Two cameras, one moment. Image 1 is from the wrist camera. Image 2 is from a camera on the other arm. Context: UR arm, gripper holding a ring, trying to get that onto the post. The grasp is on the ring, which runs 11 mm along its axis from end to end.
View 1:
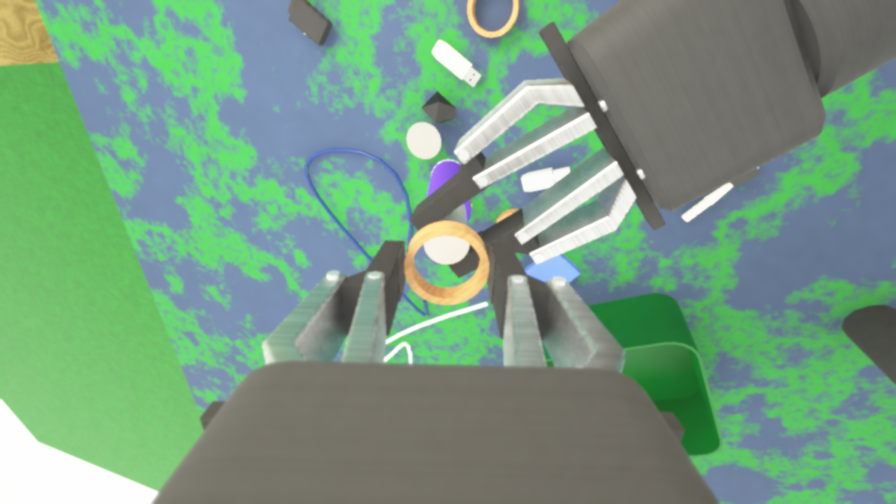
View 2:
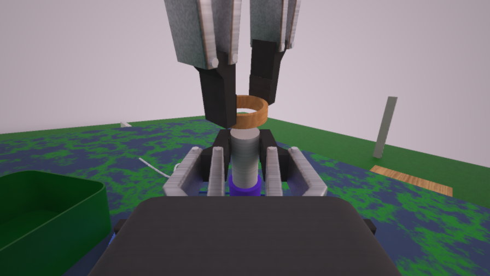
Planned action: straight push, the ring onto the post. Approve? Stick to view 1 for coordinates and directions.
Yes. It's lined up and straight, so slide it straight on.
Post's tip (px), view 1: (446,243)
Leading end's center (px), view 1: (446,258)
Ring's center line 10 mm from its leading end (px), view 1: (446,267)
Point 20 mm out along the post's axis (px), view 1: (446,260)
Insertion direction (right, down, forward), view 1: [0.01, -0.41, 0.91]
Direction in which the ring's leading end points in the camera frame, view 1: [0.01, -0.41, 0.91]
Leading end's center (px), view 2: (242,116)
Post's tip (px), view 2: (244,131)
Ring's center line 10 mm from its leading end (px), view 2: (242,105)
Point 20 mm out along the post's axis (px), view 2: (244,109)
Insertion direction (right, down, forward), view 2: [0.00, 0.85, 0.53]
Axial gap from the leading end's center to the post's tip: 12.8 mm
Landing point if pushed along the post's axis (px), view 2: (242,130)
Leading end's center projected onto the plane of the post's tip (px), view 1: (447,248)
